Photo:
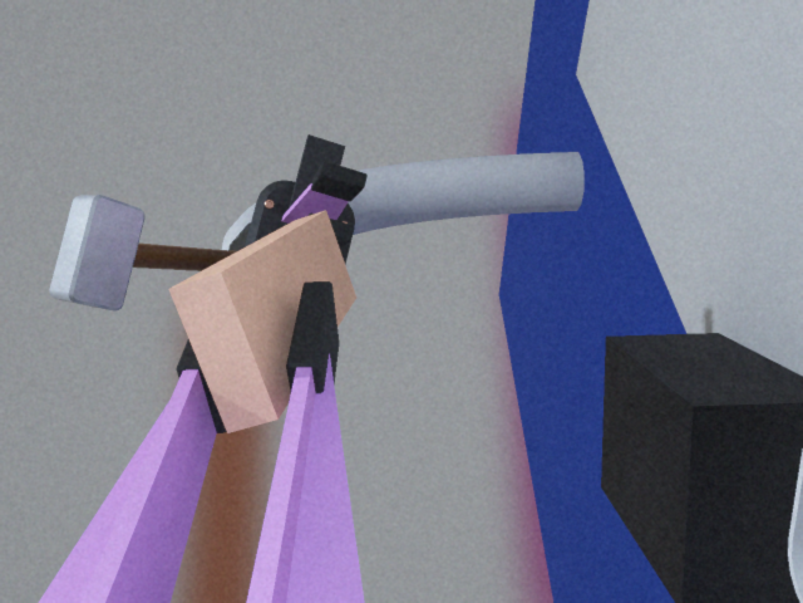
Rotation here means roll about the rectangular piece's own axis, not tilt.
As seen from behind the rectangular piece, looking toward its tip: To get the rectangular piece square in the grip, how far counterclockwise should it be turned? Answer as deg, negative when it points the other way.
-16
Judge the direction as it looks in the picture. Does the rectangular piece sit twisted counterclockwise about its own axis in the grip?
Yes
